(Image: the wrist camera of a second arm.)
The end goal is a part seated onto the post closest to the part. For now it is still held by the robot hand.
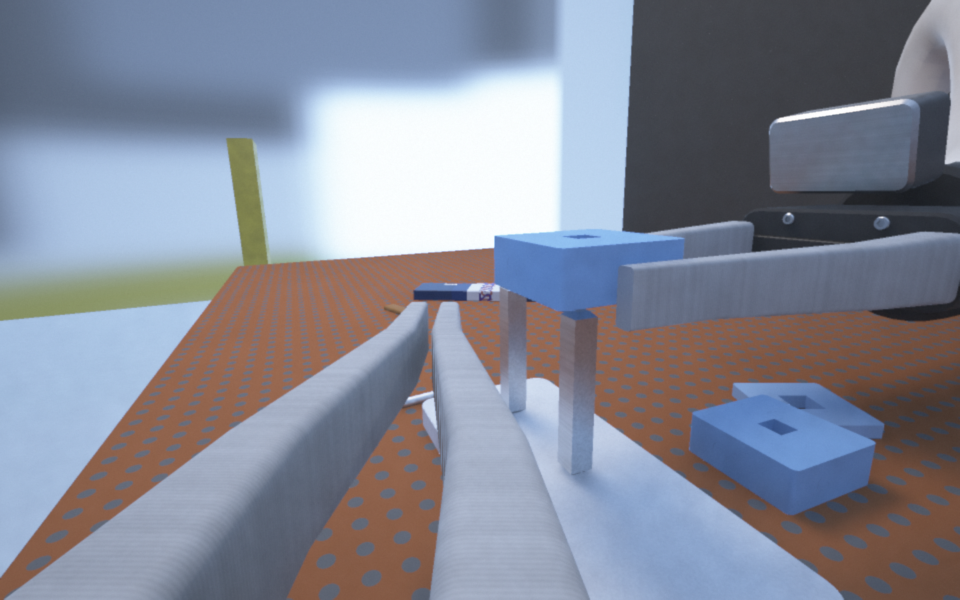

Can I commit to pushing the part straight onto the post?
Yes. It's lined up and straight, so slide it straight on.
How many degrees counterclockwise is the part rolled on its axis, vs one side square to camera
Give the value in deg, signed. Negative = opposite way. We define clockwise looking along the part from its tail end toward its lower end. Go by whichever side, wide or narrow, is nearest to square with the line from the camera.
35
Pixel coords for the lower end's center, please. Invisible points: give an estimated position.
(580, 288)
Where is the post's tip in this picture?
(579, 309)
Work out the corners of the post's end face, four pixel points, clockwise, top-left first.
(568, 308), (580, 307), (589, 310), (577, 312)
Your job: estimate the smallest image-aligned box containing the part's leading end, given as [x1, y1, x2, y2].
[492, 272, 683, 312]
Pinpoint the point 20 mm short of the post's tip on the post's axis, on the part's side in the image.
(580, 246)
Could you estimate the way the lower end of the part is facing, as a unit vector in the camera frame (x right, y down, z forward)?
[0.02, 0.98, 0.22]
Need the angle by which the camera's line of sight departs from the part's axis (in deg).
78°
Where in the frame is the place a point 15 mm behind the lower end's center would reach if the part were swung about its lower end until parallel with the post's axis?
(581, 241)
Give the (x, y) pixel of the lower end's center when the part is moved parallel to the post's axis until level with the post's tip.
(579, 309)
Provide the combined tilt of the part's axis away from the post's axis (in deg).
0°
